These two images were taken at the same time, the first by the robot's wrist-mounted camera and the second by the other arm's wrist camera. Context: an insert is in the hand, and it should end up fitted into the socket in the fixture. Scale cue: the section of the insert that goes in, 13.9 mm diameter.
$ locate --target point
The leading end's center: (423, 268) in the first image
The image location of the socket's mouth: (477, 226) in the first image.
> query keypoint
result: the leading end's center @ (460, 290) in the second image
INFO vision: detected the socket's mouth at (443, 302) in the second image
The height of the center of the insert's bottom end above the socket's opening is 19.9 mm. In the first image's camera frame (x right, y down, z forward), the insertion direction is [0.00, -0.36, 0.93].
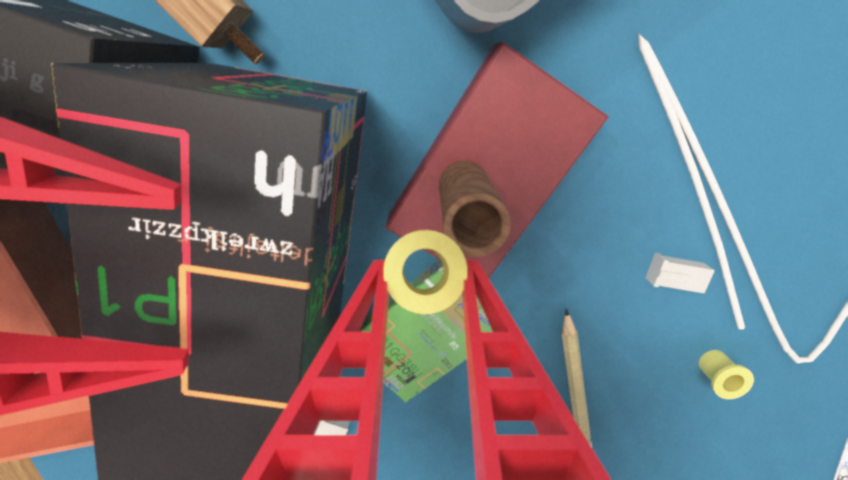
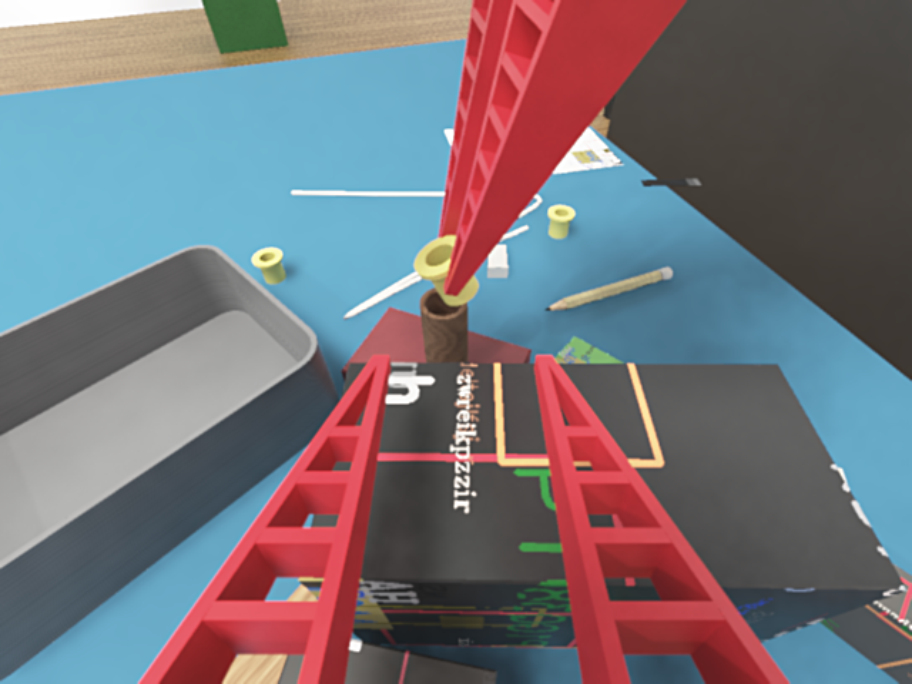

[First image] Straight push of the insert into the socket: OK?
Not yet. Swing the insert's rear end 5 deg left and 22 deg farther from the camera, pivoting on its leading end. Move the insert 16.7 mm right and 2.3 mm closer to the camera. Then push it straight in.

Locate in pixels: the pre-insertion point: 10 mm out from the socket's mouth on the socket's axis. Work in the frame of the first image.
(480, 237)

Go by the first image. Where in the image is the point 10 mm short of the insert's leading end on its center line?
(424, 270)

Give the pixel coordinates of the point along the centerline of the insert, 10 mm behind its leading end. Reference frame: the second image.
(449, 271)

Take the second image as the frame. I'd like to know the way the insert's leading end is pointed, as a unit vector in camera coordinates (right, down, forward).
[0.40, 0.60, 0.70]

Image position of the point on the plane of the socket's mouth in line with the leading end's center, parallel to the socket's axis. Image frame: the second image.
(461, 328)

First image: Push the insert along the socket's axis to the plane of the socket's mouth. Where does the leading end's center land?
(423, 241)

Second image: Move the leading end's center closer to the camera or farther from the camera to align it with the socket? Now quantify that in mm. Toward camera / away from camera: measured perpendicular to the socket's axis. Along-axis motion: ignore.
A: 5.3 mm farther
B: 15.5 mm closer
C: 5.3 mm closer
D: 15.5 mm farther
D

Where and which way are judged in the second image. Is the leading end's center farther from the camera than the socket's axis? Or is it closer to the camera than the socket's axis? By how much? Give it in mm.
15.5 mm closer
